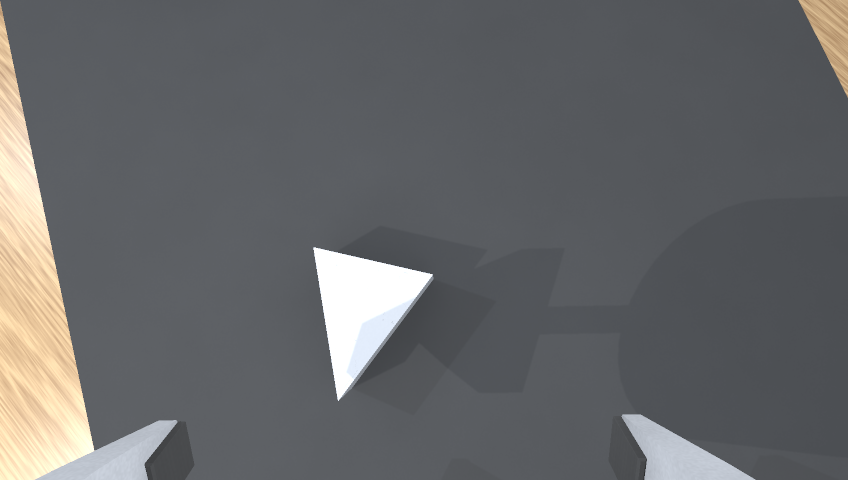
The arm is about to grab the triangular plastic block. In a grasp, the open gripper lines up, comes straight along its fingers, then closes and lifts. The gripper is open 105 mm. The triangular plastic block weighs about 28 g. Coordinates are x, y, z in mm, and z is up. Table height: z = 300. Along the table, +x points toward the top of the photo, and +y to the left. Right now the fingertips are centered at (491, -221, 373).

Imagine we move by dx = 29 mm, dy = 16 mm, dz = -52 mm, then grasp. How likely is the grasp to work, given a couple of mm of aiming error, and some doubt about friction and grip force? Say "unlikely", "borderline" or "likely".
likely

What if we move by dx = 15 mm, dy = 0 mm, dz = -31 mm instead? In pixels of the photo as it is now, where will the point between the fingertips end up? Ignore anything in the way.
(406, 364)

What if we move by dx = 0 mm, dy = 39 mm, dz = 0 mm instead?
(244, 439)

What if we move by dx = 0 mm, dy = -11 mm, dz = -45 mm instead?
(440, 404)
